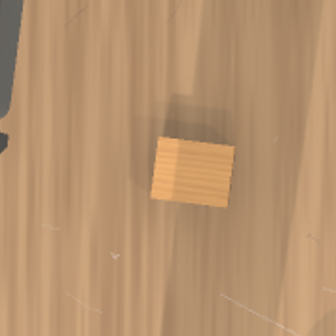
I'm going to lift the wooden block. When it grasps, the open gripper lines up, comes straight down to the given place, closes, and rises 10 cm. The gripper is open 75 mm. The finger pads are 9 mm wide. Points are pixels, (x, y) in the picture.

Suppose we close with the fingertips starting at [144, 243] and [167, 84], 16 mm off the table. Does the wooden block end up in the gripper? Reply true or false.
true
